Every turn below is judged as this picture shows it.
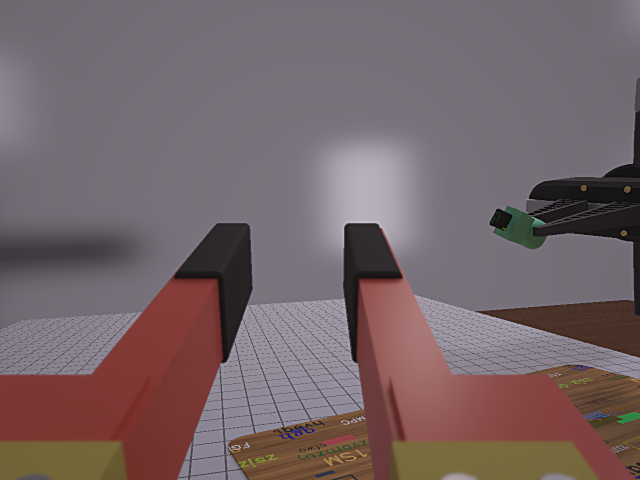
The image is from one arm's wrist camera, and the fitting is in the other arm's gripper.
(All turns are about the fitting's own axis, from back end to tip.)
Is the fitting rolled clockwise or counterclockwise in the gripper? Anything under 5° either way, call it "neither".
Clockwise
